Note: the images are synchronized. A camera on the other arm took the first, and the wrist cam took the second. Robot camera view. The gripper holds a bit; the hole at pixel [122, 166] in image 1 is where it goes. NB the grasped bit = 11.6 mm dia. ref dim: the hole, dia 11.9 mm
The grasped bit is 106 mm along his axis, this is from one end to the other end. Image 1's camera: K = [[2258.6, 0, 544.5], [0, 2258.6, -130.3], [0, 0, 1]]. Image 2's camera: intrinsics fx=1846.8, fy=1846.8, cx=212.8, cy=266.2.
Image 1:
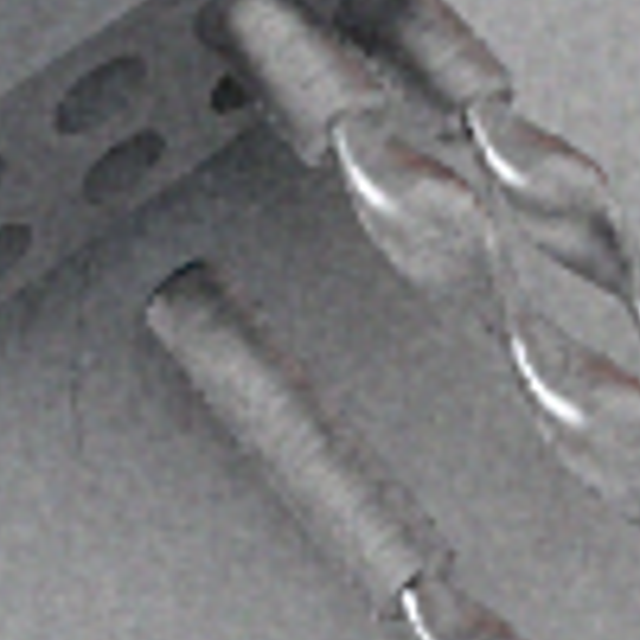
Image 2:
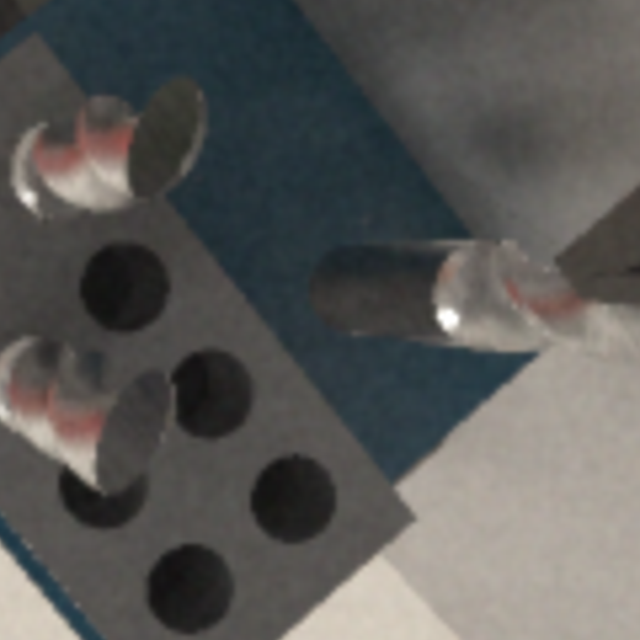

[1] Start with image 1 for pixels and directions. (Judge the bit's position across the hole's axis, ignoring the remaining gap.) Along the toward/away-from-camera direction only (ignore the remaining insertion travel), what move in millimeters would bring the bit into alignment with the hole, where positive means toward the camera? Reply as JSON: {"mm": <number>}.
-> {"mm": 21.5}
